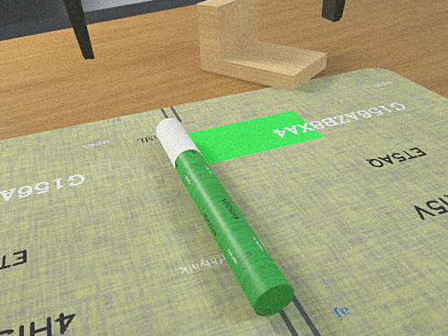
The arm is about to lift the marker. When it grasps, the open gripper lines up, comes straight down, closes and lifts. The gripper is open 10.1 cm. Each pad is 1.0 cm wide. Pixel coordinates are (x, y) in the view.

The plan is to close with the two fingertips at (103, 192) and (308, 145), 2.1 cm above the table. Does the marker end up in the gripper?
No.
